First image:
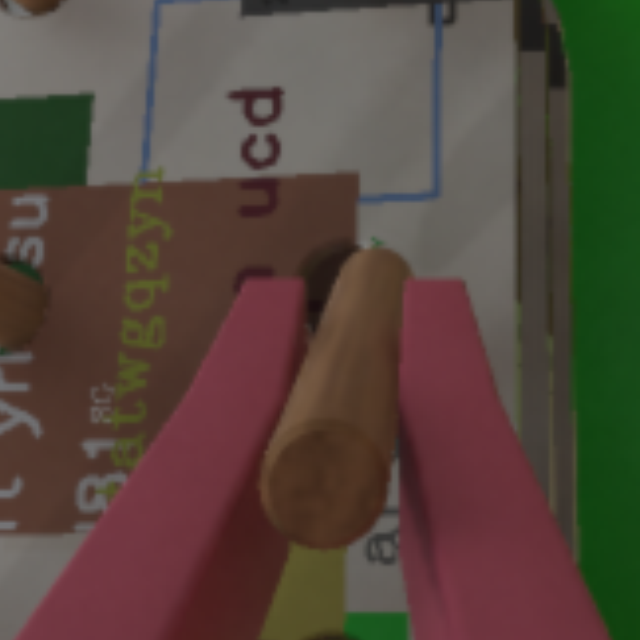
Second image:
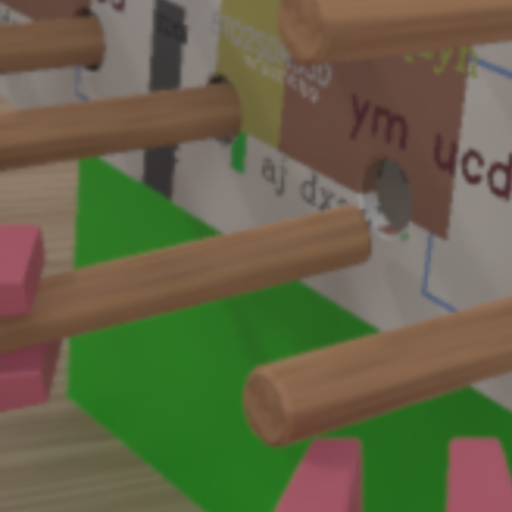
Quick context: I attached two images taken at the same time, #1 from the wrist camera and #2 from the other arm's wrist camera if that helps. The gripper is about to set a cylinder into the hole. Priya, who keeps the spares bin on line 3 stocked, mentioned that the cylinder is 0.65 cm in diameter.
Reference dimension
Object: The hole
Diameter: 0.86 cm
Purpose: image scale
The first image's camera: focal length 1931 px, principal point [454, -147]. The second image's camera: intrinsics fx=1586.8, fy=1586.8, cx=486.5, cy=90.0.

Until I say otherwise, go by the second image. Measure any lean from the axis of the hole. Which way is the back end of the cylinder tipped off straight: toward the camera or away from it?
The back end is tipped away from the camera.
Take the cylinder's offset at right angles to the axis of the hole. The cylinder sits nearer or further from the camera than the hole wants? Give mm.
Further, 1.7 mm.
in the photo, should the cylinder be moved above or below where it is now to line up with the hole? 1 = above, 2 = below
1
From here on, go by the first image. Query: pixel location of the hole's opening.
[342, 292]
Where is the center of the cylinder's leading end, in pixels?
[376, 285]
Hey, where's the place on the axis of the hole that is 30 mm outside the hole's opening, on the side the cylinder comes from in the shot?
[228, 208]
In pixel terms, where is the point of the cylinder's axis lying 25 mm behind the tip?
[362, 338]
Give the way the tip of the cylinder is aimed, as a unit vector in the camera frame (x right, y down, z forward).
[0.00, 0.07, 1.00]
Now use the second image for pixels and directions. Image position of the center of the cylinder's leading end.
[363, 232]
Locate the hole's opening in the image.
[384, 197]
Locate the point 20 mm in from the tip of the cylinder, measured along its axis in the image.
[181, 276]
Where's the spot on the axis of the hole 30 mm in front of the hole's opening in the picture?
[144, 246]
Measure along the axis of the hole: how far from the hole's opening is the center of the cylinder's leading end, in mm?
2.4 mm
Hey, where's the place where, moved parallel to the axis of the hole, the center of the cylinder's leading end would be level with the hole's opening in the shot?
[380, 228]
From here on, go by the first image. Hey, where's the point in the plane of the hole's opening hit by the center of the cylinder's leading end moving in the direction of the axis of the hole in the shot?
[384, 290]
